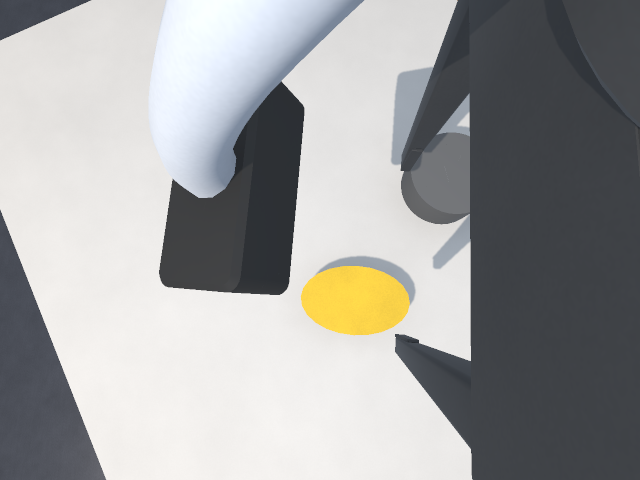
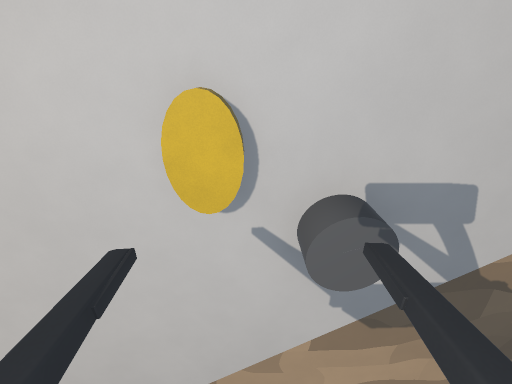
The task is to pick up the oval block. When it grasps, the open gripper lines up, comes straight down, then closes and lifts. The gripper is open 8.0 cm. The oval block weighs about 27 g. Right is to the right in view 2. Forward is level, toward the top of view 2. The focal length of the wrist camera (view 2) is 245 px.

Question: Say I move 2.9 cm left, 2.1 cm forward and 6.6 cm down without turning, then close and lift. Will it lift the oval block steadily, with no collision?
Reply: Yes

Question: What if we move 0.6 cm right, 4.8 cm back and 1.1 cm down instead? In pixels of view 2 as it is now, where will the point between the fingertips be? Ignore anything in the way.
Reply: (264, 316)

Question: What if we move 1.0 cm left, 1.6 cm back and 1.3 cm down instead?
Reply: (228, 261)

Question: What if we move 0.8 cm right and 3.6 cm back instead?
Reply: (270, 319)

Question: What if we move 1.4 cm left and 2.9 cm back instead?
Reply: (217, 308)

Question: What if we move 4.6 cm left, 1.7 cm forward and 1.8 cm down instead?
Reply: (131, 186)

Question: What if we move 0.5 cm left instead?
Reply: (235, 250)
